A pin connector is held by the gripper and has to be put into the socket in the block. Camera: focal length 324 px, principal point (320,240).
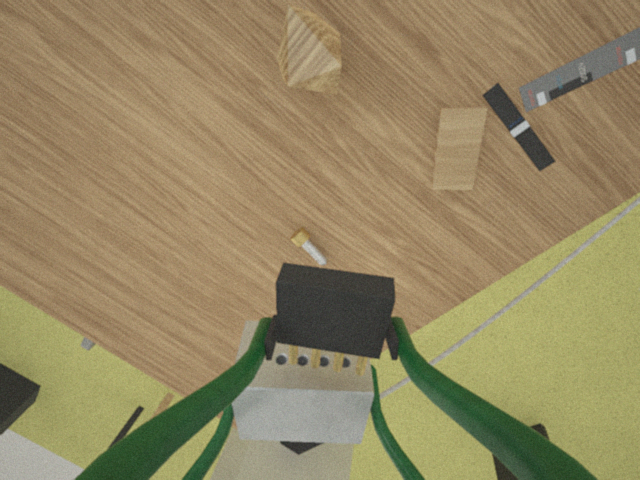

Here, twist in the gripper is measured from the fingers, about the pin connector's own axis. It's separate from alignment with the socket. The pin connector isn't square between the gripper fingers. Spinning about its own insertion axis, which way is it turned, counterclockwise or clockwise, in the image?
clockwise

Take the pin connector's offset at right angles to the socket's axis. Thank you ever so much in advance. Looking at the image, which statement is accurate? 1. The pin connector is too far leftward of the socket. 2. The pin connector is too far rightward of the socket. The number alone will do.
2

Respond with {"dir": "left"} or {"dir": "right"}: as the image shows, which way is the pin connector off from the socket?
{"dir": "right"}

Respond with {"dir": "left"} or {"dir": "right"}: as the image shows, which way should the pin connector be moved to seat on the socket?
{"dir": "left"}

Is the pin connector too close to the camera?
Yes.

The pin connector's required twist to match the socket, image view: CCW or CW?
CCW
